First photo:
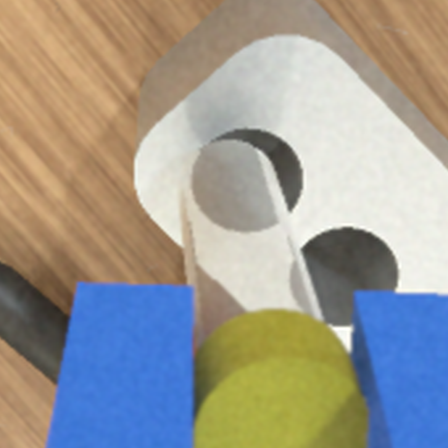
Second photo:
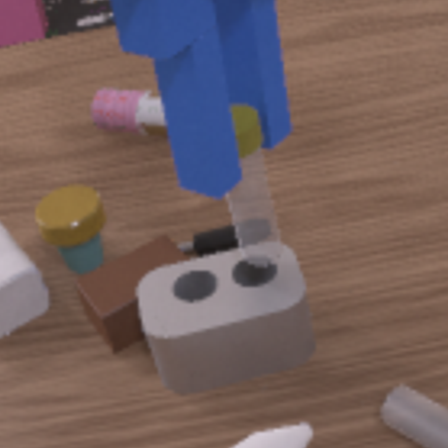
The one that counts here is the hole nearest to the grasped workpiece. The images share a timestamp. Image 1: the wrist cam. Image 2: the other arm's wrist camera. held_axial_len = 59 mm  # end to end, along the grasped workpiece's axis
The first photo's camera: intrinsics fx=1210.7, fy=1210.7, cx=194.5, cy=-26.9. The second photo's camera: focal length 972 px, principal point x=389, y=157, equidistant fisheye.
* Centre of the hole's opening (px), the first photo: x=247, y=181
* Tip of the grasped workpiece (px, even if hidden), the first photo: x=226, y=184
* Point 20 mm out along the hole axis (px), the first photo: x=256, y=243
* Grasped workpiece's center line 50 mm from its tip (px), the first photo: x=271, y=386
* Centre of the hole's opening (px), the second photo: x=254, y=271
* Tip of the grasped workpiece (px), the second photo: x=262, y=253
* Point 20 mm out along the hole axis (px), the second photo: x=245, y=228
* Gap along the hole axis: 6.6 mm
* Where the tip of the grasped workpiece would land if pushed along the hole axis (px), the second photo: x=265, y=267
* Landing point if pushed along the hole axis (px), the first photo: x=224, y=165

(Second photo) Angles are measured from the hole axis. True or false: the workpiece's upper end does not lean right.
true

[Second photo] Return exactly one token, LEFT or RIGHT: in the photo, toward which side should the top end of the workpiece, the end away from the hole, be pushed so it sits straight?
RIGHT

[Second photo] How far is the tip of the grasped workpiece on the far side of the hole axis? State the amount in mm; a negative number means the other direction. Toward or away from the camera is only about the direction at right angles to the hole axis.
1.1

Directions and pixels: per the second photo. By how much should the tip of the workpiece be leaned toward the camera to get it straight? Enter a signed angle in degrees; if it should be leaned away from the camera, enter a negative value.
2°
